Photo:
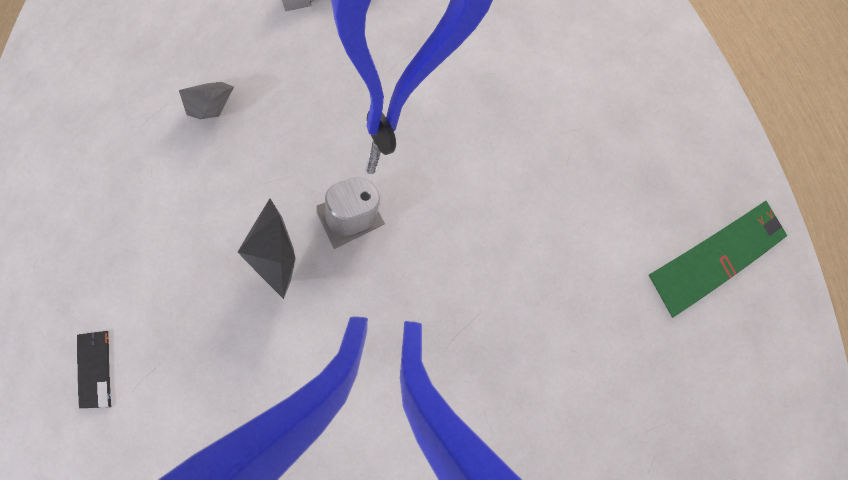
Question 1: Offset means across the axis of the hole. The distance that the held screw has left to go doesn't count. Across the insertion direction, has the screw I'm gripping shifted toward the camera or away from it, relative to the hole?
It has shifted toward the camera.
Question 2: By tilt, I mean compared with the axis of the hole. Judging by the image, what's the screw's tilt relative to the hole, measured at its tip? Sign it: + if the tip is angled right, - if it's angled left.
-3°
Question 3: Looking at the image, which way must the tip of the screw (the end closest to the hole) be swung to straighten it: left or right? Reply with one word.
right
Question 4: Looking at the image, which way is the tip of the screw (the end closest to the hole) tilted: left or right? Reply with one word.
left
